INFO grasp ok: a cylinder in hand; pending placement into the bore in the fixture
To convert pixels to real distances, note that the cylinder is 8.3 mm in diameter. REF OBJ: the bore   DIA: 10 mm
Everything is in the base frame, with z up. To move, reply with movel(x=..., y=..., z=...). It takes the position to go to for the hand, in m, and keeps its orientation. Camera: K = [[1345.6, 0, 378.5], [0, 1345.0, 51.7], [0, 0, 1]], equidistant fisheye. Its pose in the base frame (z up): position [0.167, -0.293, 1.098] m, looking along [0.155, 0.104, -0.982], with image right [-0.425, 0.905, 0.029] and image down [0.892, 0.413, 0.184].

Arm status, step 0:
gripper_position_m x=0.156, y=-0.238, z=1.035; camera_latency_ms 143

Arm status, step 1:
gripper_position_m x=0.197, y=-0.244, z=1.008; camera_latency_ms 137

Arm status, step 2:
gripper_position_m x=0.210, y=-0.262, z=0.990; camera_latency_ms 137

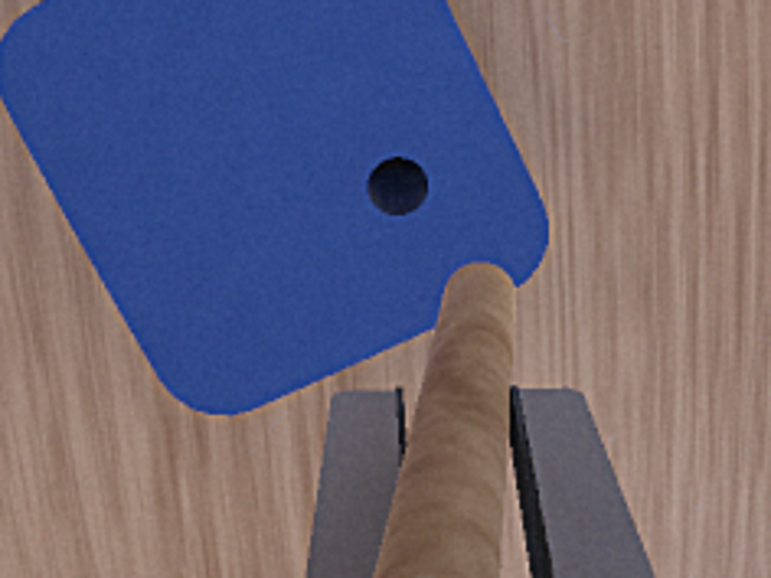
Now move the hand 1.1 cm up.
movel(x=0.210, y=-0.262, z=1.001)
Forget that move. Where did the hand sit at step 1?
x=0.197, y=-0.244, z=1.008
